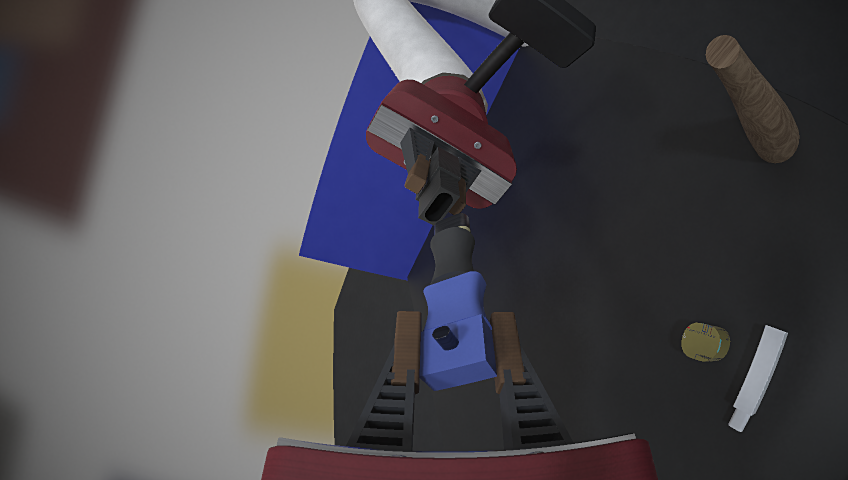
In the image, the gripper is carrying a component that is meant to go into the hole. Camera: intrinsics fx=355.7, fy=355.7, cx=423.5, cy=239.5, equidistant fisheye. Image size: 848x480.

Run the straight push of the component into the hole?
Not yet. Roll the component 32 degrees anticlockwise, as seen from its back end. Move the component 6 mm to the left and 5 mm nearer to the camera. Then guide it straight in.

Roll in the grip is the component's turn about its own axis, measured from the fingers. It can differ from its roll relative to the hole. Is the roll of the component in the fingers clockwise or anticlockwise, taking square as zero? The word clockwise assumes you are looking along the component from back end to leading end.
anticlockwise

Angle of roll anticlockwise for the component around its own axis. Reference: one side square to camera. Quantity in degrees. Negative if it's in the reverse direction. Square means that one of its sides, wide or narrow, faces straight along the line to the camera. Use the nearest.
+22
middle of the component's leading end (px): (451, 222)
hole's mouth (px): (438, 207)
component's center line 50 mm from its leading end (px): (455, 294)
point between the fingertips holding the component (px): (455, 319)
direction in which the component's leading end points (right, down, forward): [0.03, -0.62, 0.78]
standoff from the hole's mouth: 7 mm
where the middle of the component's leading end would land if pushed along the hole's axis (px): (450, 215)
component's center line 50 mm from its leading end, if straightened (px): (456, 295)
